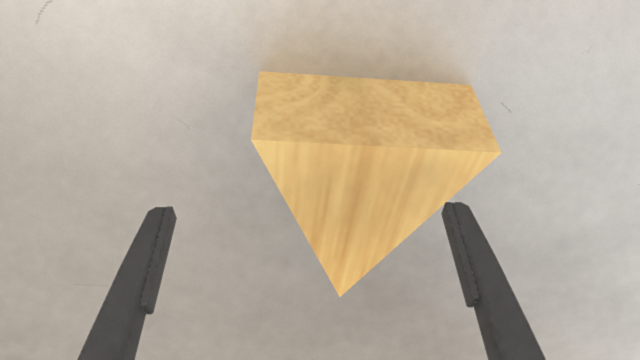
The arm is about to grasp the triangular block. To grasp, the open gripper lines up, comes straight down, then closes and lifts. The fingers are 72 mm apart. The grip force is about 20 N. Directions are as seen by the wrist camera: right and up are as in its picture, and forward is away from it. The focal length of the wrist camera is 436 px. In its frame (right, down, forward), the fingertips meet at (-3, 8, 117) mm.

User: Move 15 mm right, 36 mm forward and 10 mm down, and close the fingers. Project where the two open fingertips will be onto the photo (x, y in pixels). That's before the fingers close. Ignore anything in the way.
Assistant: (250, 231) and (455, 228)

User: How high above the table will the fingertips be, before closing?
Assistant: 42 mm

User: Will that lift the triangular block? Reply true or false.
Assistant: false

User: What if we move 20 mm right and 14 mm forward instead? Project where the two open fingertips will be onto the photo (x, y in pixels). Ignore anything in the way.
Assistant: (257, 208) and (494, 204)

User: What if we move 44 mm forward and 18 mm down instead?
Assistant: (214, 252) and (409, 249)
